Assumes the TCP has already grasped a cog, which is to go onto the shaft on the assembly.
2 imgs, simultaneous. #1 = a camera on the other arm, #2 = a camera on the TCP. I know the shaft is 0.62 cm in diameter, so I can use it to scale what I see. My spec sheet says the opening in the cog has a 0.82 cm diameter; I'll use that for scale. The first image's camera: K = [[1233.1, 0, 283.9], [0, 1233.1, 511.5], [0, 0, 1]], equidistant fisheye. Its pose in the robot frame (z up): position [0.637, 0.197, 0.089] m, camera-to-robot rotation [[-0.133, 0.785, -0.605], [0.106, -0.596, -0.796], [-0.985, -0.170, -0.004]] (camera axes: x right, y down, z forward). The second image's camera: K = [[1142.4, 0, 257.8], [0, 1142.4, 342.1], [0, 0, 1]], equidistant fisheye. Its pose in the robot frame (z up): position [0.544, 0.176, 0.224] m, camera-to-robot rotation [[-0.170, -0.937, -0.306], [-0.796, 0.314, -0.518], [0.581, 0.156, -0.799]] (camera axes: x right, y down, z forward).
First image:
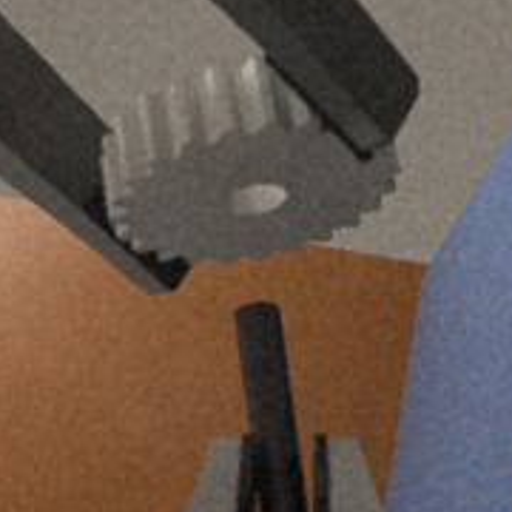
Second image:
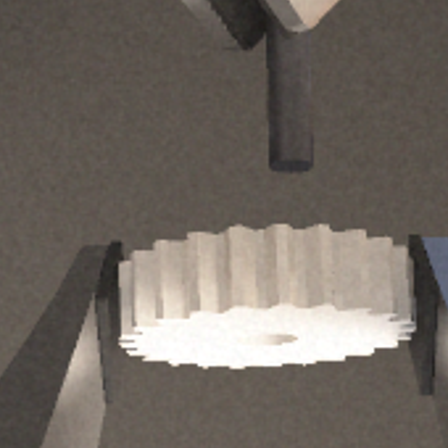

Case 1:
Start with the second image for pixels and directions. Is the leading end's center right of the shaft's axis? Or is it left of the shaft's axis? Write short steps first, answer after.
Leading end at (264, 268), shaft at (291, 166)
Gap along the axis ≈ 14.7 mm
Pushed straight on, it lands at (261, 164)
Its miss has a component of 29.7 px left
Scale that way ≈ 7.2 px/mm
Offset = 29.7 / 7.2 = 4.1 mm
So: Left
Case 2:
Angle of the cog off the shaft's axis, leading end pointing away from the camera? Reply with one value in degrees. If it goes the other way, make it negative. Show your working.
Leading end at (264, 268)
10 mm back along its center line: (267, 340)
If it were straight, that would be at (266, 341)
The difference has a component of 0.5 px towards the camera
At about 1.19 px/mm, that's 0.5 / 1.19 = 0.4 mm
Its tail end leans asin(0.4 / 10) = 2° that way, so its leading end points away from the camera
So: 2
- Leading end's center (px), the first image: (256, 199)
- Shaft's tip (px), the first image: (256, 311)
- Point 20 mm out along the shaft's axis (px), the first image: (239, 181)
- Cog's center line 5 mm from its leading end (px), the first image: (249, 168)
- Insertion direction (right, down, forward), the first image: [0.13, 0.96, -0.23]
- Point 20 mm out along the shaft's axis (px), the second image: (295, 307)
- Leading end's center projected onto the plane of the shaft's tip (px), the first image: (270, 298)
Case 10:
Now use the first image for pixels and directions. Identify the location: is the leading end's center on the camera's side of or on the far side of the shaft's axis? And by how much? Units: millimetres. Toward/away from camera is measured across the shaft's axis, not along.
3.8 mm to the camera's side
